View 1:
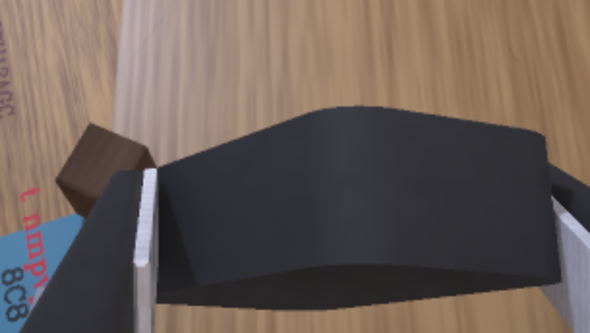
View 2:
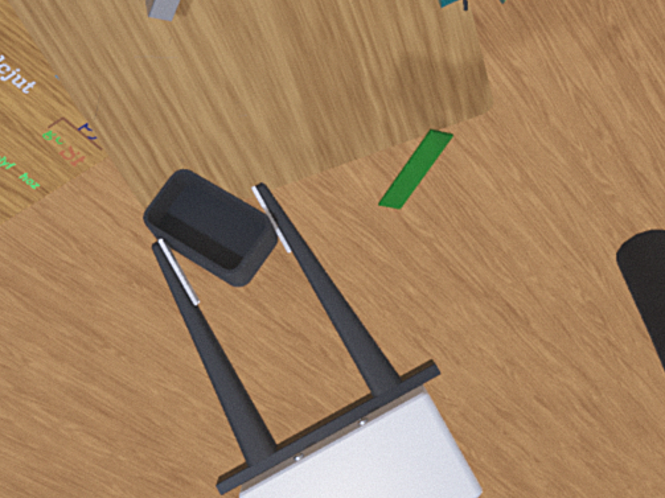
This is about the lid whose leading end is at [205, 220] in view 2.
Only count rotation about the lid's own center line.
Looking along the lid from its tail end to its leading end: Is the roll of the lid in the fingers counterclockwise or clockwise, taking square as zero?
Clockwise
